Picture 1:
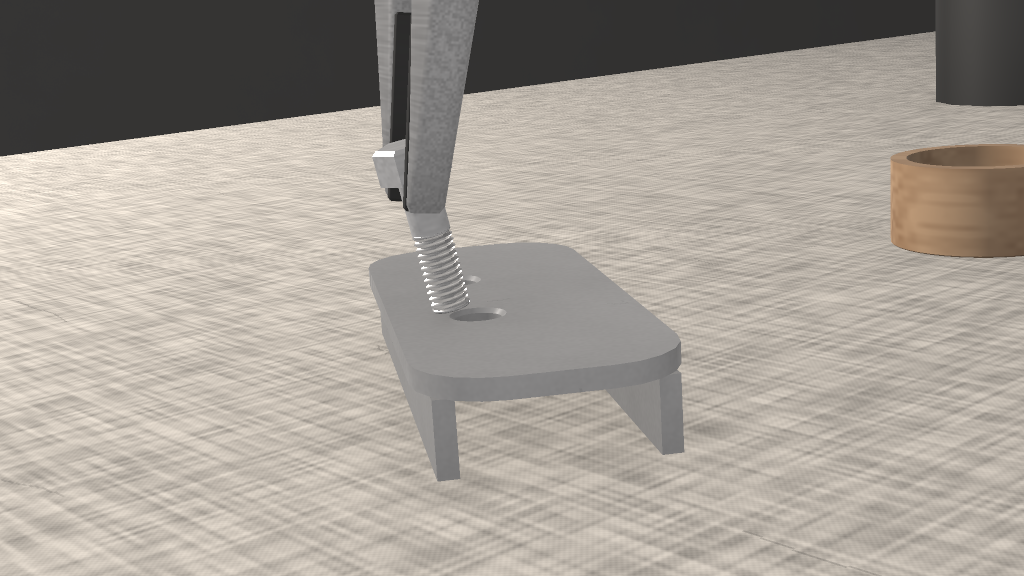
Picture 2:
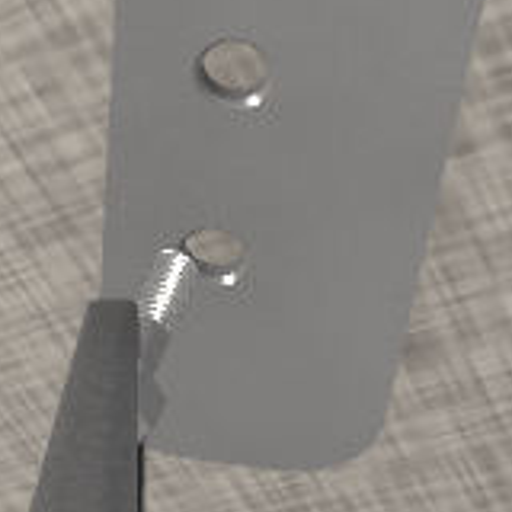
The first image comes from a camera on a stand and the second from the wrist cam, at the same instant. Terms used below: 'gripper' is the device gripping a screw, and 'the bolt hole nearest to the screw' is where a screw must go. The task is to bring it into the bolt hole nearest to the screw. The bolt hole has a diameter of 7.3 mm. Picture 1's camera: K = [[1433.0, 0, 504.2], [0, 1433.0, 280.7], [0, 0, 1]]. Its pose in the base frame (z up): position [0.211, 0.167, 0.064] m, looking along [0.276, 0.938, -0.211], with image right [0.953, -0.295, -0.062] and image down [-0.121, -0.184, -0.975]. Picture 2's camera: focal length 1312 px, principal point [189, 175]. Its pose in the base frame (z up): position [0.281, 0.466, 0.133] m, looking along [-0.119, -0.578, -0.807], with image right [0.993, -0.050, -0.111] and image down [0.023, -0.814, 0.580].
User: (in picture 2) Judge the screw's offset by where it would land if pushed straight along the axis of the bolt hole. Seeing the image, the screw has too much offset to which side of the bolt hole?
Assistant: The left
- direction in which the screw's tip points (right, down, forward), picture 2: [0.30, -0.57, 0.77]
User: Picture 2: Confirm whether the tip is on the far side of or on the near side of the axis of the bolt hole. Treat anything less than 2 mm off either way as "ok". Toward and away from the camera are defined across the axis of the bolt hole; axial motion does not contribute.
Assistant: ok
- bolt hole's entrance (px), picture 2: [212, 257]
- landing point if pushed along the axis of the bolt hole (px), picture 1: [452, 318]
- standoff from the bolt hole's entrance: 1.7 mm
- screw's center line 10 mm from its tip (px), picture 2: [149, 323]
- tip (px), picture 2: [176, 267]
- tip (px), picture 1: [451, 306]
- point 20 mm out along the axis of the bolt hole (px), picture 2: [194, 377]
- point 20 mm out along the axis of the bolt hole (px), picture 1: [468, 182]
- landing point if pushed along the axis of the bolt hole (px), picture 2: [178, 258]
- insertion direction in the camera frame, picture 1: [0.06, 0.98, 0.21]
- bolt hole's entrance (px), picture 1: [477, 314]
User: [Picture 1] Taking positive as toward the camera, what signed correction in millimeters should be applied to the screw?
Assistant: -1.4 mm
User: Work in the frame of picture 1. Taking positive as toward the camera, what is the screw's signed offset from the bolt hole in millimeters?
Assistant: +1.4 mm
